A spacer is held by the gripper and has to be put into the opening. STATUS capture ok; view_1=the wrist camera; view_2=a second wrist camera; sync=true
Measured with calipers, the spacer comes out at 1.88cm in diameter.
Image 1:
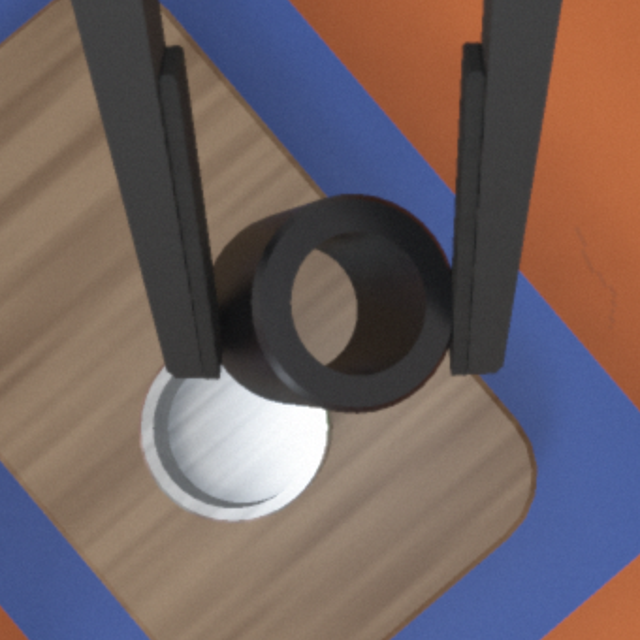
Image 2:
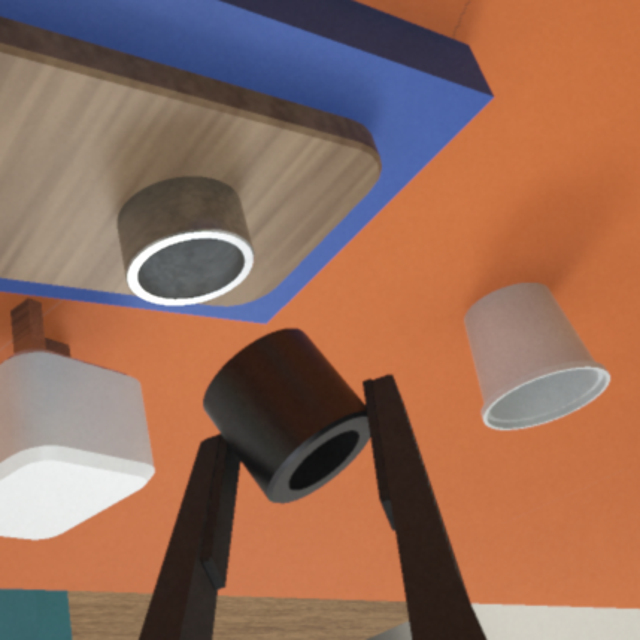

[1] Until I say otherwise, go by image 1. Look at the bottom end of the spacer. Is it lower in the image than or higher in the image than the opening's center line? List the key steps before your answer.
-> Leading end at [298, 309], opening at [233, 427]
Gap along the axis ≈ 29.2 mm
Pushed straight in, it lands at [312, 331]
Its miss has a component of 96.6 px toward the top of the picture
Scale that way ≈ 8.31 px/mm
Offset = 96.6 / 8.31 = 11.6 mm
So: Higher
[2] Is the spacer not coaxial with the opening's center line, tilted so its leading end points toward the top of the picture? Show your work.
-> Leading end at [298, 309]
10 mm back along its center line: [332, 306]
If it were straight, that would be at [291, 299]
The difference has a component of 6.3 px toward the bottom of the picture
At about 11.1 px/mm, that's 6.3 / 11.1 = 0.6 mm
Its tail end leans asin(0.6 / 10) = 3° that way, so its leading end points toward the top of the picture
So: Yes
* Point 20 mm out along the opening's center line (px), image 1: [212, 428]
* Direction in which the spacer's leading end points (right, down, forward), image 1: [-0.37, -0.02, 0.93]
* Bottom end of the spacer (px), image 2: [256, 373]
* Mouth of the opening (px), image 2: [191, 270]
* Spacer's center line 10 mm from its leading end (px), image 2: [295, 423]
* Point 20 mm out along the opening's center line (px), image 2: [212, 369]
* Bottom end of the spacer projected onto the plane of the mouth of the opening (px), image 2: [219, 218]
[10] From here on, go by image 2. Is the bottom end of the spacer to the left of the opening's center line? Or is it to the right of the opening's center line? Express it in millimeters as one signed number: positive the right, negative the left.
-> +6.5
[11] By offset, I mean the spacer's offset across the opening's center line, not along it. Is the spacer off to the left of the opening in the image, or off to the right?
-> It's off to the right.
